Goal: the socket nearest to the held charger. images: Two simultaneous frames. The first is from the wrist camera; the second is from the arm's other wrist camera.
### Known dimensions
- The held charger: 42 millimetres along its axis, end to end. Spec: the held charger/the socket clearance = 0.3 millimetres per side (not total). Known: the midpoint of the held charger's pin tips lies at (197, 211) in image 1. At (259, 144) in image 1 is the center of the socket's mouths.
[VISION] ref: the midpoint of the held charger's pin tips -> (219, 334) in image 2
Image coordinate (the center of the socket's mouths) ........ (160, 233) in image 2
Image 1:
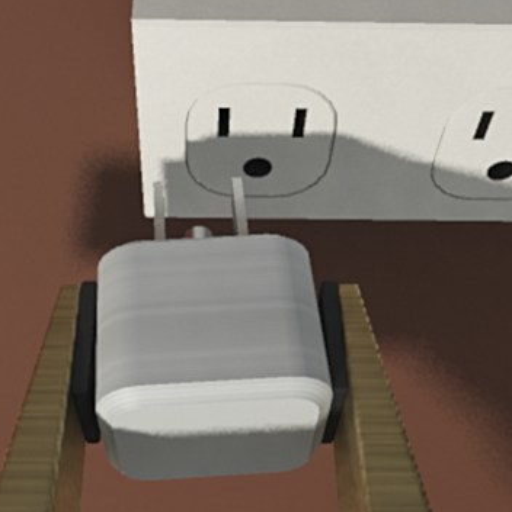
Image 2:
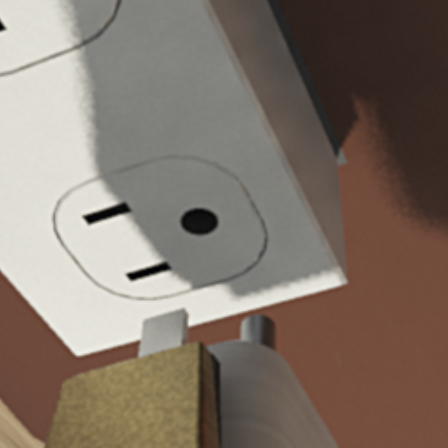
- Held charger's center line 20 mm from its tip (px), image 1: (205, 309)
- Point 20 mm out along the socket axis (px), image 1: (264, 235)
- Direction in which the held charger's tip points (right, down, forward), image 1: [-0.07, -0.80, 0.60]
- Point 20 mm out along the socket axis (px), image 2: (154, 346)
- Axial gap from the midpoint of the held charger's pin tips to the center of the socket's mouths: 12 mm
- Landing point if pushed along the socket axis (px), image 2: (220, 272)
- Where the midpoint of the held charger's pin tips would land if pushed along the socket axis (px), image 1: (198, 161)
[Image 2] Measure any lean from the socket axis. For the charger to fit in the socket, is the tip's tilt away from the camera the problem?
Yes
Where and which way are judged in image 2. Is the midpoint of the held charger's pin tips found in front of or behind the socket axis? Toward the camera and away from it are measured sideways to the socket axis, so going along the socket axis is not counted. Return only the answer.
Behind
